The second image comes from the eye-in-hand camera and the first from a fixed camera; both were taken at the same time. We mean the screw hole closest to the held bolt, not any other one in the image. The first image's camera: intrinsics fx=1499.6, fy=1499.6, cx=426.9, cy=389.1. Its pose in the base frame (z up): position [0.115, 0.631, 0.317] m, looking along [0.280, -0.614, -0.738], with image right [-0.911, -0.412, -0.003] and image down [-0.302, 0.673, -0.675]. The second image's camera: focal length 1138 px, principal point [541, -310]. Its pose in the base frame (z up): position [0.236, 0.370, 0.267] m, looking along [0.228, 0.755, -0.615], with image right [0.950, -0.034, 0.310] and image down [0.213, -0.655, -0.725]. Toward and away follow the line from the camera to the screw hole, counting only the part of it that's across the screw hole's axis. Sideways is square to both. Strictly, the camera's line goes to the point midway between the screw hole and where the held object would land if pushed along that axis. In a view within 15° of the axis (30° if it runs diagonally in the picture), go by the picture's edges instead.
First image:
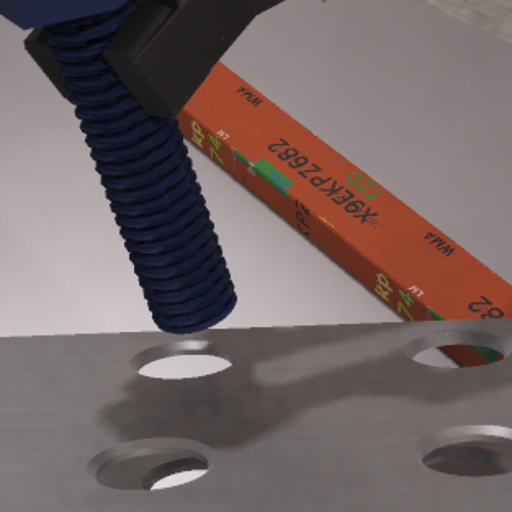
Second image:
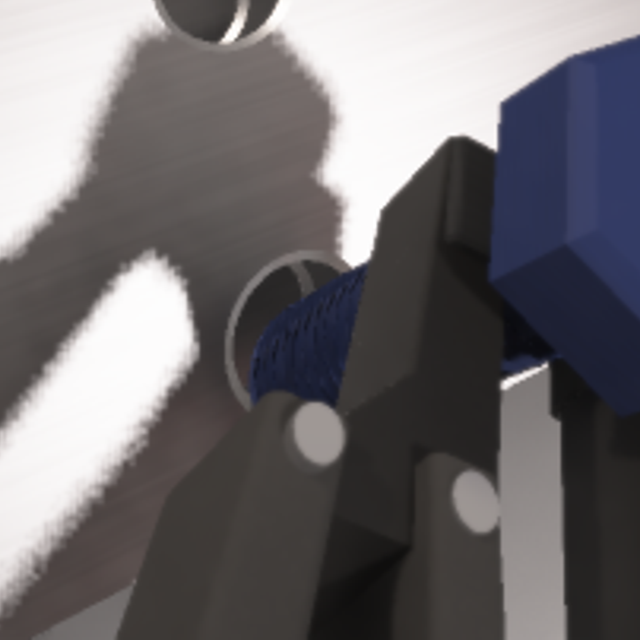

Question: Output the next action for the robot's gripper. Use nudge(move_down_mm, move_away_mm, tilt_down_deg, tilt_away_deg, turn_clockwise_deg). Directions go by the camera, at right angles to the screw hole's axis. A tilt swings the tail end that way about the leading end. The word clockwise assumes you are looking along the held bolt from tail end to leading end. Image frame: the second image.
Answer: nudge(-4.6, 0.6, 18, 0, 0)
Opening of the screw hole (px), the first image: [184, 359]
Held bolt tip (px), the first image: [196, 310]
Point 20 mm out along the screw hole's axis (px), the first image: [176, 274]
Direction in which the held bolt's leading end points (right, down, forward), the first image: [0.21, 0.79, 0.58]
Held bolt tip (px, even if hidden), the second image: [308, 376]
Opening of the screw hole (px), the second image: [302, 336]
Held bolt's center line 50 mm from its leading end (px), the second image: [486, 288]
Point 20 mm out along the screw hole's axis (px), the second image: [347, 351]
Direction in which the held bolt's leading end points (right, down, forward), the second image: [-0.55, 0.58, 0.60]
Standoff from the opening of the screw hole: 0.0103 m
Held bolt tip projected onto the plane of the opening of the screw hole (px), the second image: [287, 367]
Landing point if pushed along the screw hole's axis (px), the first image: [200, 353]
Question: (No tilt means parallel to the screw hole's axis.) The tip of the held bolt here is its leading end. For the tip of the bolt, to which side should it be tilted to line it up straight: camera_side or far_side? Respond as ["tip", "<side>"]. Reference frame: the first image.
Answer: ["tip", "camera_side"]
